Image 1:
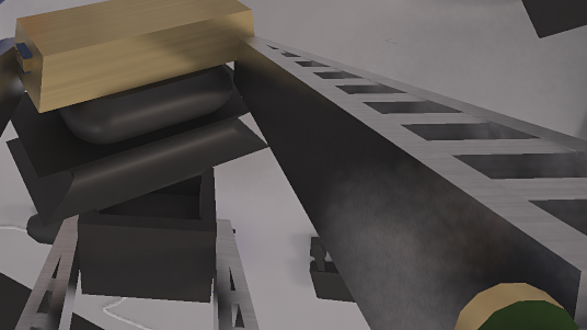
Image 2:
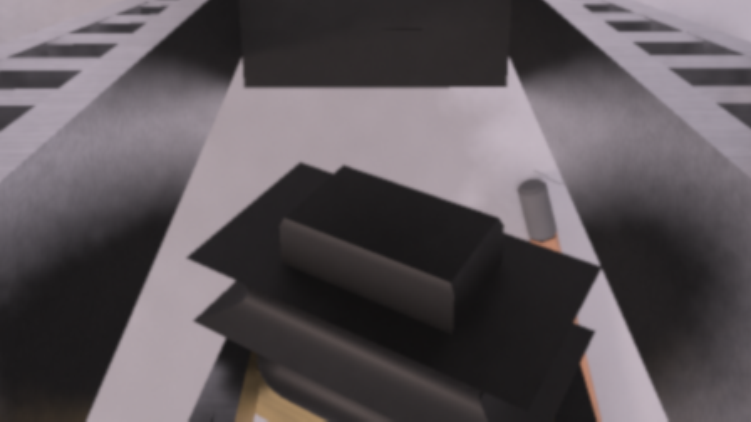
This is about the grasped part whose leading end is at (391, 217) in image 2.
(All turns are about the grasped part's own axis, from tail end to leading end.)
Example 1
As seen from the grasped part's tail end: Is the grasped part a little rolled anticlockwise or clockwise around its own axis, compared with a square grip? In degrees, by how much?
anticlockwise, 25.2°
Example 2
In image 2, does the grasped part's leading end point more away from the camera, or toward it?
toward
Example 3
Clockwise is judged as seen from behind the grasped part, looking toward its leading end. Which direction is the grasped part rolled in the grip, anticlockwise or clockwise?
anticlockwise
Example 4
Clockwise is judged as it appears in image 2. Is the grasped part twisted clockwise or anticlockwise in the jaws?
clockwise
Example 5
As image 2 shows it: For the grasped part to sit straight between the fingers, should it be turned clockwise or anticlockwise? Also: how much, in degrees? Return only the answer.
anticlockwise, 25.2°
